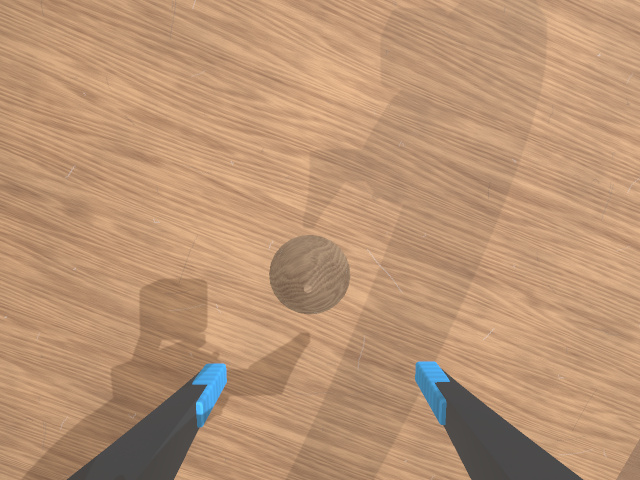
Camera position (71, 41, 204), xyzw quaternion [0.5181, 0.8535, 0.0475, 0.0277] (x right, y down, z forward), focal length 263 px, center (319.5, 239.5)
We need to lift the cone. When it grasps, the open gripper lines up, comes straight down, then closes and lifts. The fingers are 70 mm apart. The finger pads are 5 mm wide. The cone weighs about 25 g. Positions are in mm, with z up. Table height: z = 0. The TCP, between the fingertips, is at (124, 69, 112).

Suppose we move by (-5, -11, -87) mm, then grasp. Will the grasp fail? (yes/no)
yes
